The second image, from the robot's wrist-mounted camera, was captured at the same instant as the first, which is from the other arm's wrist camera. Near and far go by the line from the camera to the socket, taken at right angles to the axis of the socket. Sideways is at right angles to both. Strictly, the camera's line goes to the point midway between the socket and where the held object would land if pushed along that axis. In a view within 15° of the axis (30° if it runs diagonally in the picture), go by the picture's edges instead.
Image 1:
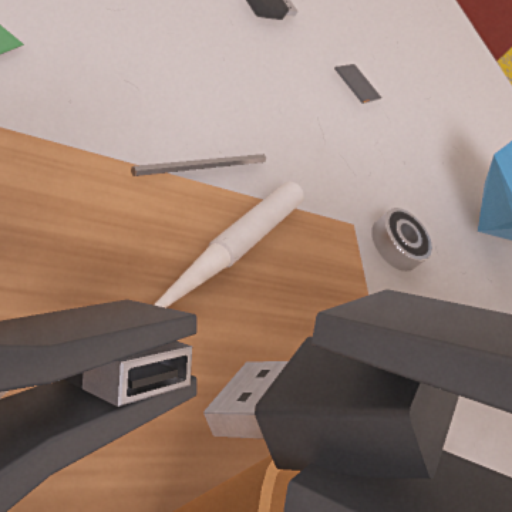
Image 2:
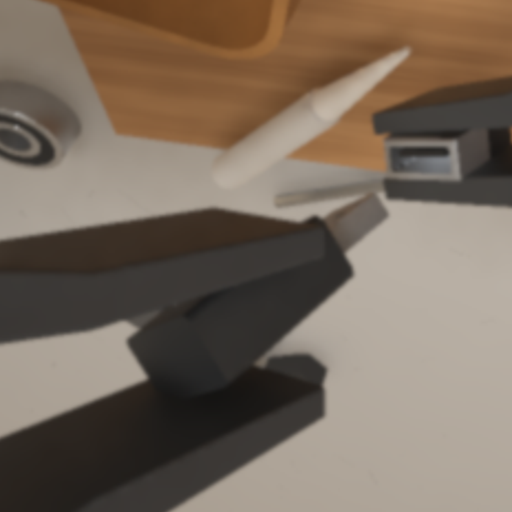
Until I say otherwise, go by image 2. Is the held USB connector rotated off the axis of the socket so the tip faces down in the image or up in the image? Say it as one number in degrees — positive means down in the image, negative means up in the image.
-5.4
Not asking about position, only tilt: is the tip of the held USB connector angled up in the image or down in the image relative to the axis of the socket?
up
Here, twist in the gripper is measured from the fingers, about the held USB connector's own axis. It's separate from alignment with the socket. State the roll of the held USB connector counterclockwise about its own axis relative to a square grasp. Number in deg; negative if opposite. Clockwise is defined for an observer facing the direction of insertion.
23.8
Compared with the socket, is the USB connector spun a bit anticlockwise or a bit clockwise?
anticlockwise
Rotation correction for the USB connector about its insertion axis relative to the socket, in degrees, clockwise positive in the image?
+24.2
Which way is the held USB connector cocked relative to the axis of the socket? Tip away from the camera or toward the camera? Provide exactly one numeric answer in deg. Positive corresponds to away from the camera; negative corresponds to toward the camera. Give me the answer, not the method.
-13.5
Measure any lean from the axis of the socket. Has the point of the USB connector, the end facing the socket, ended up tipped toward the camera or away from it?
Toward the camera
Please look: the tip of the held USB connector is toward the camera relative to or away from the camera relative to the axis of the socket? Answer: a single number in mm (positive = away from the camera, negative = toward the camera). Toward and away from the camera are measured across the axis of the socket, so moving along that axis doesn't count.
0
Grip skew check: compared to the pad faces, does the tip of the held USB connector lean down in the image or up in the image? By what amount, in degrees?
19.0° up
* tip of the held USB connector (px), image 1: [230, 397]
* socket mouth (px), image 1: [158, 375]
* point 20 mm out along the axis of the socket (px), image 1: [229, 403]
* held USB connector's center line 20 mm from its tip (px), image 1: [338, 398]
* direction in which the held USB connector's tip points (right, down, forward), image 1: [-0.87, 0.19, 0.46]
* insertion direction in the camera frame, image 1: [-0.79, 0.01, 0.62]
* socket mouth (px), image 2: [420, 159]
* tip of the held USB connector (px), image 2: [360, 213]
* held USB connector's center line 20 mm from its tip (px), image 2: [265, 289]
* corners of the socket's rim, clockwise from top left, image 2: [388, 146], [449, 146], [452, 174], [391, 172]
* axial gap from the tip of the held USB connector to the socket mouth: 22 mm
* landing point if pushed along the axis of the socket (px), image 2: [428, 170]
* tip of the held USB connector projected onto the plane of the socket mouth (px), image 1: [151, 366]
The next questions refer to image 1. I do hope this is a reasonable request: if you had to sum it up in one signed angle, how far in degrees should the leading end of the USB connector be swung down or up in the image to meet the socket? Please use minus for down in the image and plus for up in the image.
+14.3°
